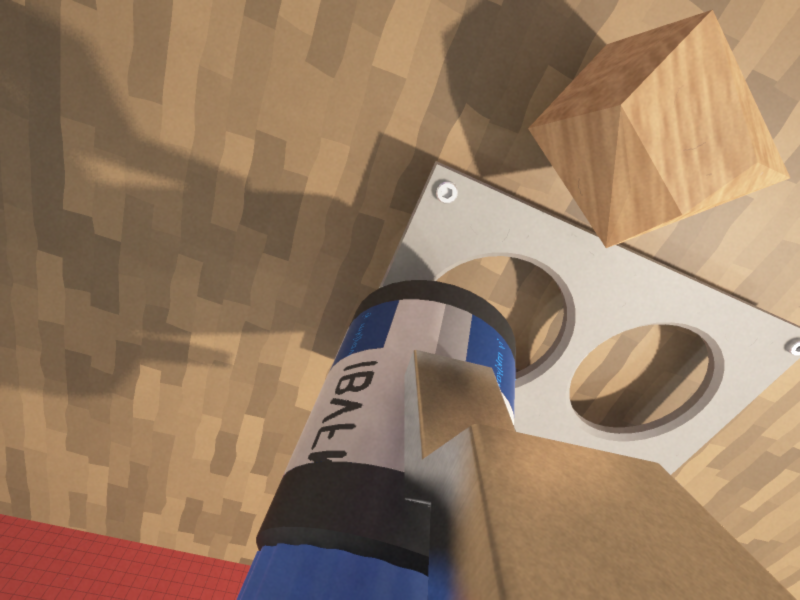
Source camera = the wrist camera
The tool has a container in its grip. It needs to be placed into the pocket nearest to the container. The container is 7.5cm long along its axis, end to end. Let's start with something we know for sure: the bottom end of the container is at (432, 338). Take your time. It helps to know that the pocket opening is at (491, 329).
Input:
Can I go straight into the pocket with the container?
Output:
Not yet. Swing the container's back end 16° right and 11° towards the camera, pivoting on its leading end. Shift the container 18.2 mm right and 10.4 mm away from the camera. Then push it straight in.

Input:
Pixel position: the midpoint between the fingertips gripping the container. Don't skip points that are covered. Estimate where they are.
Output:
(404, 474)

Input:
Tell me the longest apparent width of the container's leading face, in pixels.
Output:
149

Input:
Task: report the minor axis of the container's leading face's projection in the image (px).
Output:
99

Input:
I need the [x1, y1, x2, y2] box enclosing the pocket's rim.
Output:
[414, 258, 569, 388]

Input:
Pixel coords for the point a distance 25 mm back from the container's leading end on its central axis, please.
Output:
(415, 411)

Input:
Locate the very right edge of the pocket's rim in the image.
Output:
(569, 313)

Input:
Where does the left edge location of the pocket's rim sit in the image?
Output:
(417, 345)

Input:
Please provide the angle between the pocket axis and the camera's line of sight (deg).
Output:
35

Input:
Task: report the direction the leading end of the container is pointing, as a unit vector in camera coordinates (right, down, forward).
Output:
[0.22, -0.66, 0.72]

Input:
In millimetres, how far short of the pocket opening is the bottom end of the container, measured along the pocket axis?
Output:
13.2 mm

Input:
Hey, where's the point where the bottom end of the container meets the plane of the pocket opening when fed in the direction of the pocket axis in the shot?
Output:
(430, 315)

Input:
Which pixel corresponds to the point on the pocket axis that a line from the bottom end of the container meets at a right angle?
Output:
(499, 353)
